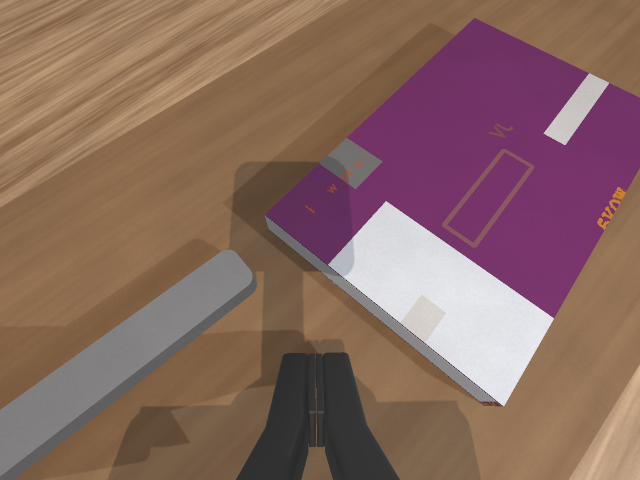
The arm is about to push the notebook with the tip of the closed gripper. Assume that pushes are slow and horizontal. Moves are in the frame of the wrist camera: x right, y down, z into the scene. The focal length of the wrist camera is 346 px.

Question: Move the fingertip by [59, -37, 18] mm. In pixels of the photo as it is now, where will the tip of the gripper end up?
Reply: [474, 251]

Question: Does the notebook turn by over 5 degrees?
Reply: Yes

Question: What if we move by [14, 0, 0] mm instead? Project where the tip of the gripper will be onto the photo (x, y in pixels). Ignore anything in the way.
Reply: [359, 368]

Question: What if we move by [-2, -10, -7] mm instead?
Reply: [307, 344]
